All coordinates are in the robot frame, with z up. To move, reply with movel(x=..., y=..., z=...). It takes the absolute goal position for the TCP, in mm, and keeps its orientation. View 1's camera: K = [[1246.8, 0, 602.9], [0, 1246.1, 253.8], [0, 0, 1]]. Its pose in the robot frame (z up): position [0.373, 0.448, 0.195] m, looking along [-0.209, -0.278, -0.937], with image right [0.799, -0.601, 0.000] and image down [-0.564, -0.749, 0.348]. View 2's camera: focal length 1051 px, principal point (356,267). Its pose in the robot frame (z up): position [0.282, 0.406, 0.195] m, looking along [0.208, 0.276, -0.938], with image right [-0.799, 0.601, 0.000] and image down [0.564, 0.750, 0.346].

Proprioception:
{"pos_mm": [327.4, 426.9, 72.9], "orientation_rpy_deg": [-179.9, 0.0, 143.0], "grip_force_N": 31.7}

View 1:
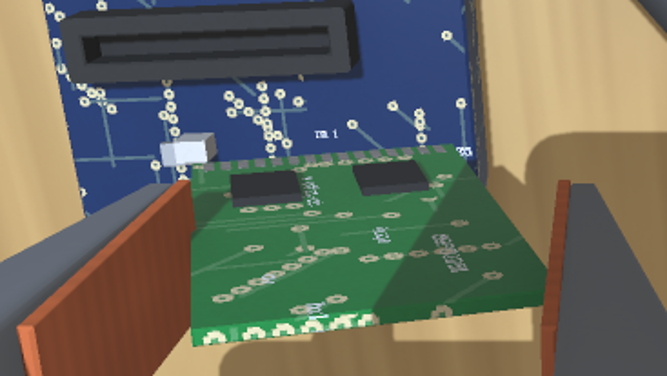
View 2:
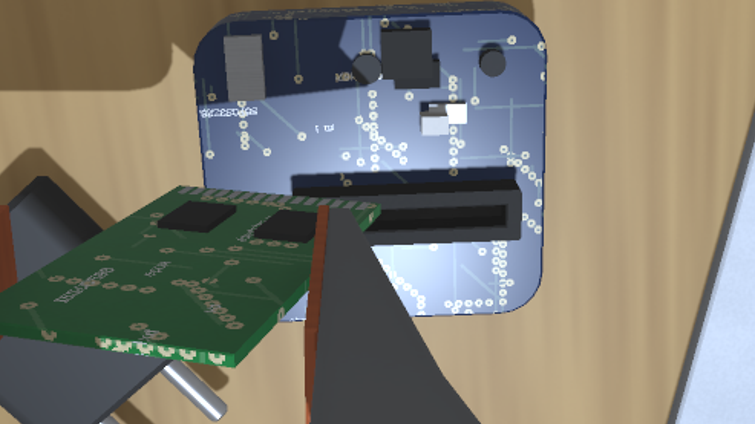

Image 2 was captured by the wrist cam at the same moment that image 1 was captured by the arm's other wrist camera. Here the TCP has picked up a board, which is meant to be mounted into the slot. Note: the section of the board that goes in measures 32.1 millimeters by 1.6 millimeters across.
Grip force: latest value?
31.7 N
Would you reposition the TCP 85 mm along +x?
movel(x=412.4, y=426.9, z=72.9)
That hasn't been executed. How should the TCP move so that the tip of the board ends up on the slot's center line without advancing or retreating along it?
movel(x=317.2, y=447.3, z=72.9)
